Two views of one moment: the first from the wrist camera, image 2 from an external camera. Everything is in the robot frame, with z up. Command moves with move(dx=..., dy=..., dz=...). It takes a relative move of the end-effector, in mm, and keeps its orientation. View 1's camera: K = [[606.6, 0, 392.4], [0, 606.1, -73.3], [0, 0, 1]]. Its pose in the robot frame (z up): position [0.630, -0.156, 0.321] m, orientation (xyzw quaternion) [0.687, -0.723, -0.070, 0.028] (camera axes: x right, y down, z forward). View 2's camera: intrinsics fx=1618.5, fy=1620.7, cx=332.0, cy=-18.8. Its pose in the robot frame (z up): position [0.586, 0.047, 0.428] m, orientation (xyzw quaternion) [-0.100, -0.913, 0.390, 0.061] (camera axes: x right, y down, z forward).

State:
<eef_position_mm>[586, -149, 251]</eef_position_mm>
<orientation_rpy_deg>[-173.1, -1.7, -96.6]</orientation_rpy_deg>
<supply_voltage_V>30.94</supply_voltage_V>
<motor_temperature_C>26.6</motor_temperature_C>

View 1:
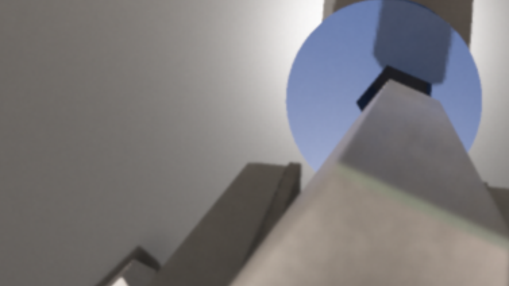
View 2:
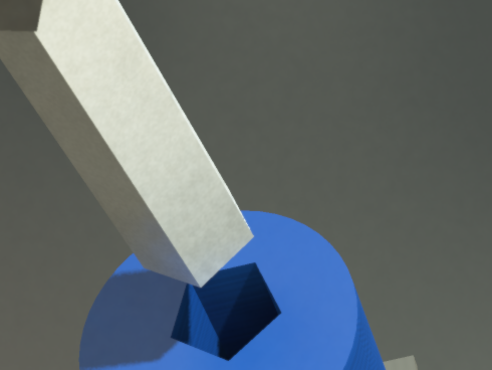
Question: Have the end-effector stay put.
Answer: move(dx=0, dy=0, dz=0)

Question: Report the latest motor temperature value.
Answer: 26.6 C
